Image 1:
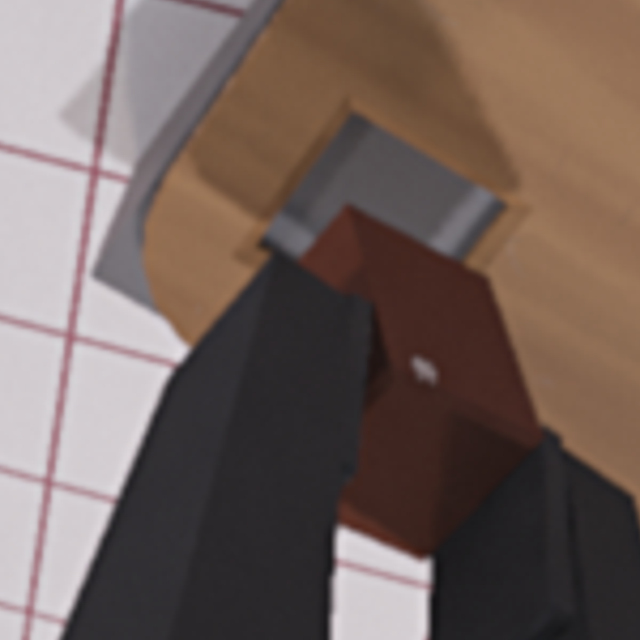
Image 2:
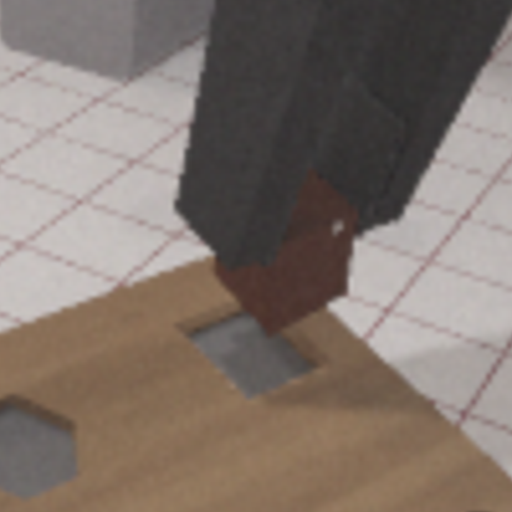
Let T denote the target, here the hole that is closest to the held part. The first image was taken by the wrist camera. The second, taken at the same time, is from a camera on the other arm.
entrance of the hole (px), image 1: (380,232)
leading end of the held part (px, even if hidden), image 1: (362,296)
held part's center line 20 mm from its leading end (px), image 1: (408,473)
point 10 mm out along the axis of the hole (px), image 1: (374,292)
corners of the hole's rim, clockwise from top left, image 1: (352,116), (510,212), (407,344), (253,253)
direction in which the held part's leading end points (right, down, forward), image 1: [-0.13, -0.54, 0.83]
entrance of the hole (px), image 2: (254,344)
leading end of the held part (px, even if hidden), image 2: (279,287)
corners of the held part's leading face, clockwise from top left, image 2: (220,278), (287,243), (339,297), (270,334)
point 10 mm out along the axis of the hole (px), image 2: (271,297)
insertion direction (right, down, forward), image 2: [-0.21, 0.80, 0.56]
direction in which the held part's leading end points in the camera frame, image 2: [0.02, 0.72, 0.70]
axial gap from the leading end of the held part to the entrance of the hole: 11.6 mm
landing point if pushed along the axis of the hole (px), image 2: (259,342)
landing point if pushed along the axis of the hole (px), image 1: (370,226)

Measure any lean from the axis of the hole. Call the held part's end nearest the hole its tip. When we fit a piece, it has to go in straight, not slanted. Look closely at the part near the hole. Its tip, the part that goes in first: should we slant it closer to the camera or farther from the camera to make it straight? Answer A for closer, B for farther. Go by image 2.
A

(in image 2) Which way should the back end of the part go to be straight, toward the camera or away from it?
Away from the camera, by 13°.

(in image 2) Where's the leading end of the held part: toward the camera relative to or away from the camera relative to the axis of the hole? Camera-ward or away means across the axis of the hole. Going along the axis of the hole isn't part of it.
away

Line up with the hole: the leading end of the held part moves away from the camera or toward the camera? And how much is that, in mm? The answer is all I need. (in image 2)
toward, 0.8 mm

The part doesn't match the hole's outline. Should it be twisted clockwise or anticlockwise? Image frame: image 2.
anticlockwise

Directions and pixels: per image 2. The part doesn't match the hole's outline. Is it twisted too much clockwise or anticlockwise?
clockwise

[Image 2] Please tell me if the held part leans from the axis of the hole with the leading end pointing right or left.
right

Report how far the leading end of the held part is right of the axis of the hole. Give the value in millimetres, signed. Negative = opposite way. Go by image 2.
0.6

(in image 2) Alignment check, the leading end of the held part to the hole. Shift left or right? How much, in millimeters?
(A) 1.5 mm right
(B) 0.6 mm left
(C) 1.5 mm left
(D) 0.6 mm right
B
